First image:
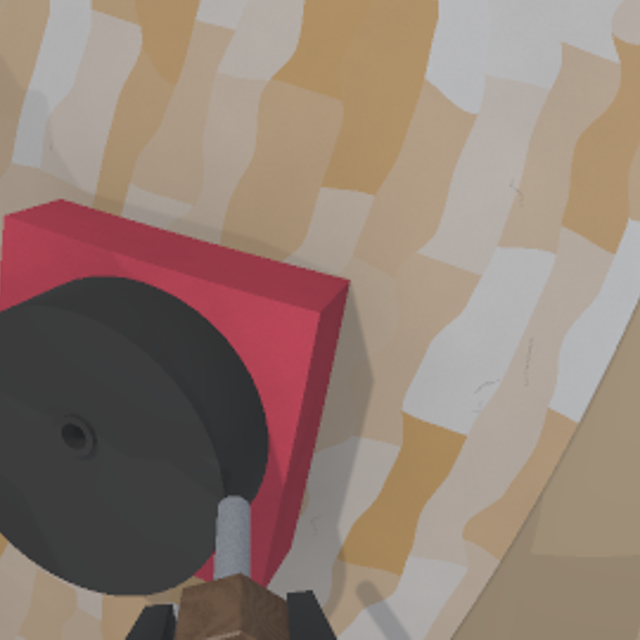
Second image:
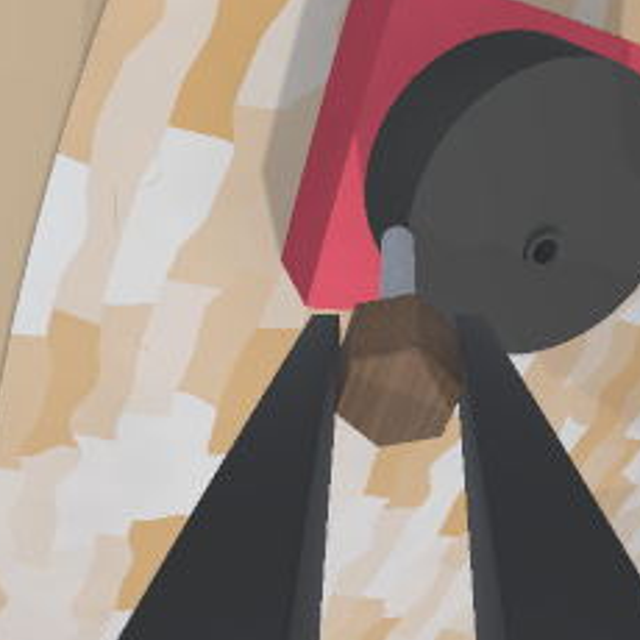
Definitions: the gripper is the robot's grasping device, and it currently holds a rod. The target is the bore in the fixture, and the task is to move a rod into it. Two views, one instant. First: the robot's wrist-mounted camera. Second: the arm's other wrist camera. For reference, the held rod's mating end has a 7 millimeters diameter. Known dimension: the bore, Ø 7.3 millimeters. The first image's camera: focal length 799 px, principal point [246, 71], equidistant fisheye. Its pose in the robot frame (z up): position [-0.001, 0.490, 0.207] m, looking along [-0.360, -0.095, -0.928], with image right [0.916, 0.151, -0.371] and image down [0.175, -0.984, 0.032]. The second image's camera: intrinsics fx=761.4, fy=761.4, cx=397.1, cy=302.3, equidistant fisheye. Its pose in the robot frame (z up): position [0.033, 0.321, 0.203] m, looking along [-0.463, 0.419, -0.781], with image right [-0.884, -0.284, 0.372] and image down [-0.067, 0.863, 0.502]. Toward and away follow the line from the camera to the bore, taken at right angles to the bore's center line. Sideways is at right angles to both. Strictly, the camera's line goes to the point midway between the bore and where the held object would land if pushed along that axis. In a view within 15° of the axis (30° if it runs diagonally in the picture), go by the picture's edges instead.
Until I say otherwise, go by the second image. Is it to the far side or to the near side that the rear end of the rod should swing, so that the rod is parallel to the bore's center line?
Far side

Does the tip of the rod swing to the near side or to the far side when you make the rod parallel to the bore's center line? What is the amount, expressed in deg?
Near side, 16°

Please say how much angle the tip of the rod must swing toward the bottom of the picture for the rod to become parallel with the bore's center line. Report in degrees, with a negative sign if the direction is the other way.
+15

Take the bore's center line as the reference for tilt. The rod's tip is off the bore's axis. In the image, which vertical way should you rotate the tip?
Down

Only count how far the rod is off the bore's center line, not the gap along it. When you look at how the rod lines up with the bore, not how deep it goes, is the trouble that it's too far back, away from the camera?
No

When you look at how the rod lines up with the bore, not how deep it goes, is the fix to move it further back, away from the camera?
Yes
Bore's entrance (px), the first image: [73, 436]
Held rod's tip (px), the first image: [233, 509]
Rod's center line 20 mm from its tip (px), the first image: [232, 558]
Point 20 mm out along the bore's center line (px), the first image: [25, 471]
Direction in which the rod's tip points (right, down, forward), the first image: [0.00, 0.00, 1.00]
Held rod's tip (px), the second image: [397, 240]
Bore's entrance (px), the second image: [545, 251]
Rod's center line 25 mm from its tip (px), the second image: [397, 299]
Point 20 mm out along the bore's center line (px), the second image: [588, 290]
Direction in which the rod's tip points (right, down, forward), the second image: [0.00, -0.52, 0.85]
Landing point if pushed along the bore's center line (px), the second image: [391, 233]
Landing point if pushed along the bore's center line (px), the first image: [240, 500]
